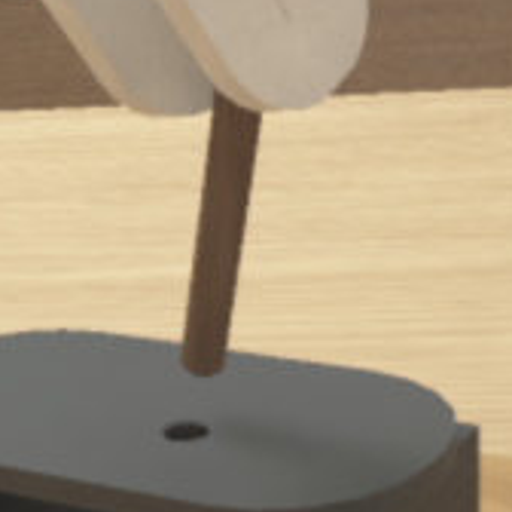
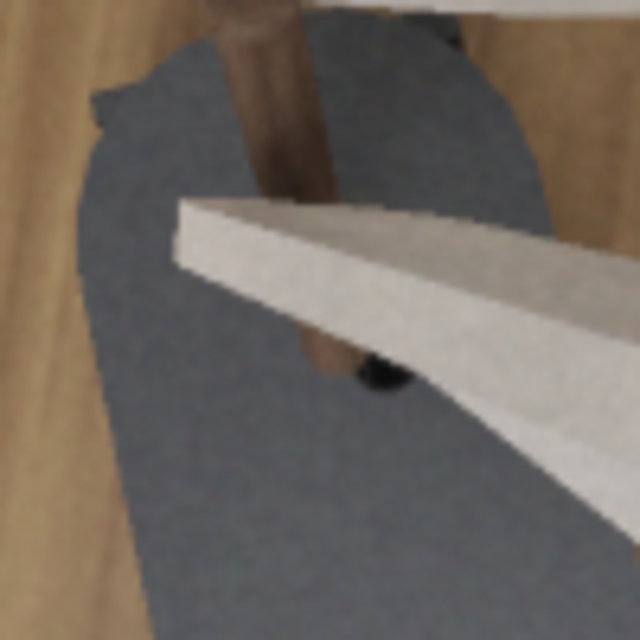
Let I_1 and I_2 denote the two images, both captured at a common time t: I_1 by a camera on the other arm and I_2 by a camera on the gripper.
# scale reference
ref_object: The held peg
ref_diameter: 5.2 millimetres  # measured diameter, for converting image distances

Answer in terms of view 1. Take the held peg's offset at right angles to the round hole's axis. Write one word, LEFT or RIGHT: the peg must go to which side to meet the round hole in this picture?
LEFT

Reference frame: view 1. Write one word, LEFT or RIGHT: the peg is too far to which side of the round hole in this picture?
RIGHT

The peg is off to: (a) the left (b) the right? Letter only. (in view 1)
b

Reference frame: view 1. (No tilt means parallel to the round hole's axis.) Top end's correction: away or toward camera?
away

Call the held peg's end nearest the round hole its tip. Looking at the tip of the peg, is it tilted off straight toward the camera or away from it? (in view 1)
Away

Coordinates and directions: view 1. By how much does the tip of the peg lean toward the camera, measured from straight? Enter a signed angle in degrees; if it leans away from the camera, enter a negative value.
-13°

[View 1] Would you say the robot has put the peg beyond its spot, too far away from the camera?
Yes

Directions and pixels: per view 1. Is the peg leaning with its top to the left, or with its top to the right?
Top to the right

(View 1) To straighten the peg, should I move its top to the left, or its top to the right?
Top to the left
